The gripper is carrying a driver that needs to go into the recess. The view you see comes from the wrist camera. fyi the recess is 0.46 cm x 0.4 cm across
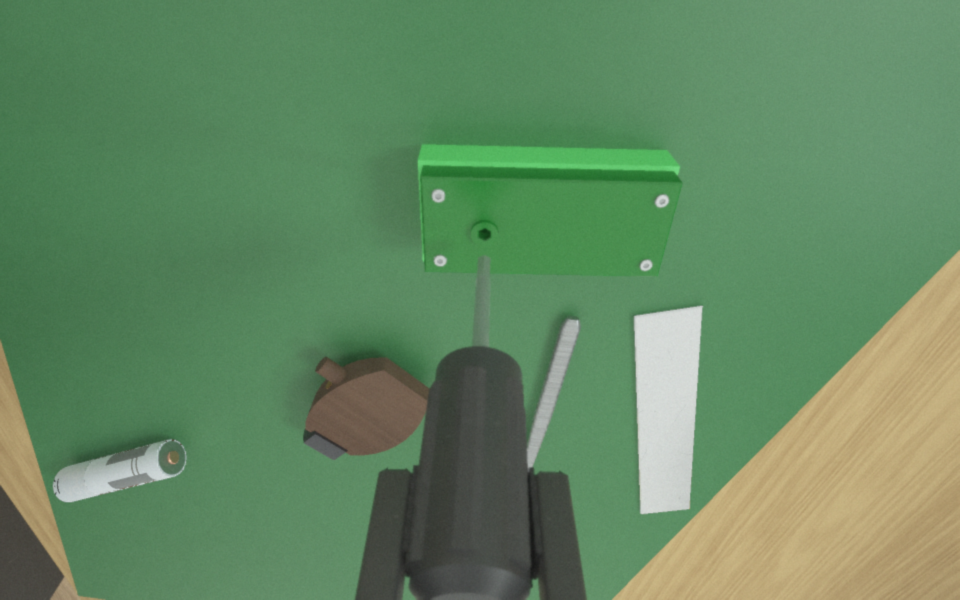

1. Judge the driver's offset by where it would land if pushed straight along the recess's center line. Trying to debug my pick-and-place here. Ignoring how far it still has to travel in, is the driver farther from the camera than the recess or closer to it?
Farther

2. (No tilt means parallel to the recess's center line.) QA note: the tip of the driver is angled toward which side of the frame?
Right

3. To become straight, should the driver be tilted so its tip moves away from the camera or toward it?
It should be tilted so its tip moves away from the camera.

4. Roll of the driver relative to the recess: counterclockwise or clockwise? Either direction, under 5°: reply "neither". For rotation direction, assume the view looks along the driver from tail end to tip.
neither
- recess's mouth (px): (484, 234)
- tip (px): (484, 260)
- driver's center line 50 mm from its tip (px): (478, 389)
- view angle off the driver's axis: 36°
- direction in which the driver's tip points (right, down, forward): [0.03, -0.65, 0.76]
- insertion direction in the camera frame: [0.01, -0.59, 0.81]
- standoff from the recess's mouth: 11.5 mm
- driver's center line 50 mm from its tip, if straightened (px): (484, 377)
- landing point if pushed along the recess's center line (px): (484, 241)
